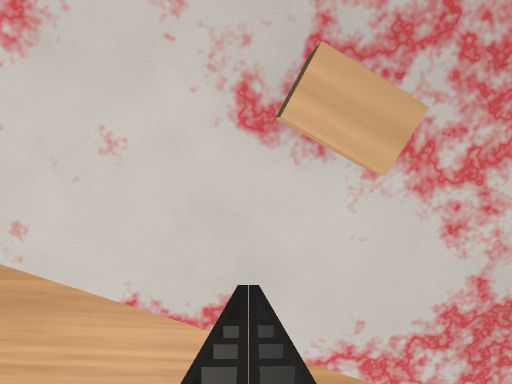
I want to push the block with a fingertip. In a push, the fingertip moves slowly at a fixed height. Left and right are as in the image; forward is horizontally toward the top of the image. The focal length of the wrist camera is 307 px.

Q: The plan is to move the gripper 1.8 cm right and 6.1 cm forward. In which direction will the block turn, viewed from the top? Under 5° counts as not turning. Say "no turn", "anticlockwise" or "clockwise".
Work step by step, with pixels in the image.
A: The push goes from [248, 296] to [305, 116].
In the image, it goes mostly up.
The center of mass is at [345, 113].
The push's line passes left of the center of mass.
Pushing up, left of the center of mass, turns it clockwise.
Answer: clockwise

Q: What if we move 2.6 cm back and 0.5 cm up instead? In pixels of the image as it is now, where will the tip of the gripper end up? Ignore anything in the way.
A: [248, 371]

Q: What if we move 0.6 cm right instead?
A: [266, 297]
